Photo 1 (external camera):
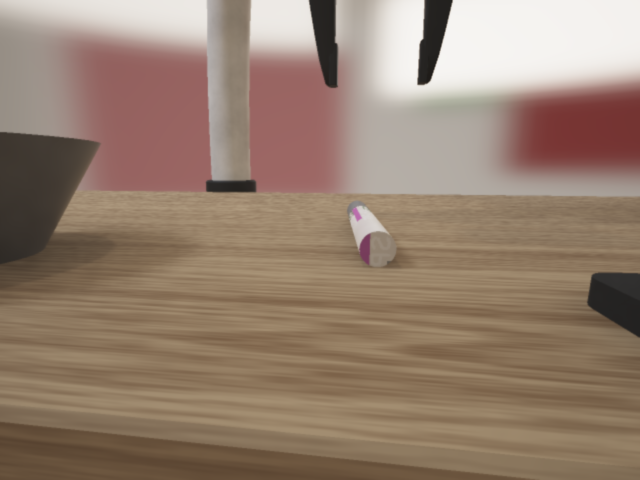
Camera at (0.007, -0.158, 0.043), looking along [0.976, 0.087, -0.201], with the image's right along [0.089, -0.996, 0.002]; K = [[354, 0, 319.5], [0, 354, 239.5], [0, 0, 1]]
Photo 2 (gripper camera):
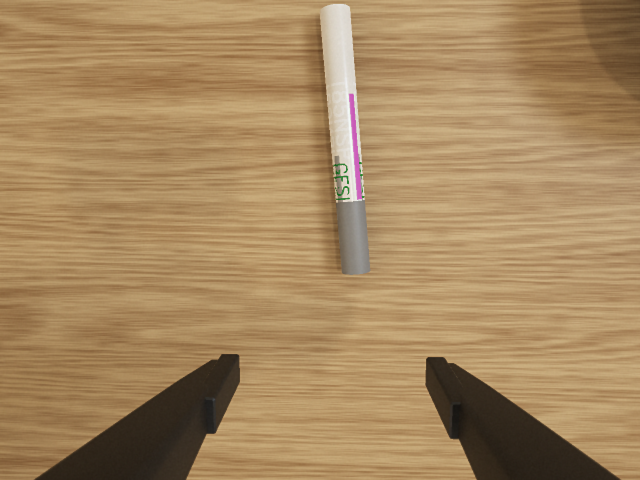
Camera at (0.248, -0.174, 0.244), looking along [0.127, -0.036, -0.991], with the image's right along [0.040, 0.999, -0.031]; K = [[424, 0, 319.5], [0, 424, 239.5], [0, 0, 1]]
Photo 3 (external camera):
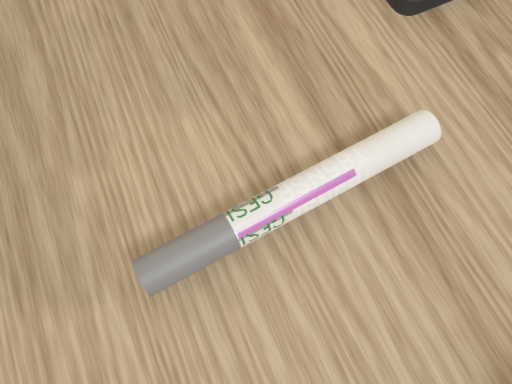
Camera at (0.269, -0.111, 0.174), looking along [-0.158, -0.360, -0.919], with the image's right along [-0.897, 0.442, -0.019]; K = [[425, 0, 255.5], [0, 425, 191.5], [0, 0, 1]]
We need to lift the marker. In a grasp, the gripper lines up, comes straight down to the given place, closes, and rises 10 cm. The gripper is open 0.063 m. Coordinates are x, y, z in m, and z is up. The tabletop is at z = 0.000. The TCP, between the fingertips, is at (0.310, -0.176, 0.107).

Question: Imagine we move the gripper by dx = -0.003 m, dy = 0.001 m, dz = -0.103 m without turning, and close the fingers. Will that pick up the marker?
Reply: No.

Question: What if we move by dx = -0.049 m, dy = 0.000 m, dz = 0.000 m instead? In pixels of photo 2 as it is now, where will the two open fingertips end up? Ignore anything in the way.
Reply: (230, 224) and (424, 225)

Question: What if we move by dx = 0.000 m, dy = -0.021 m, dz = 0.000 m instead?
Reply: (179, 370) and (362, 373)

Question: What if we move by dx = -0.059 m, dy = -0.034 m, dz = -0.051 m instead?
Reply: (181, 196) and (322, 197)

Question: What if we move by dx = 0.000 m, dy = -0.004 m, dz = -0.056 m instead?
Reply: (257, 317) and (391, 319)
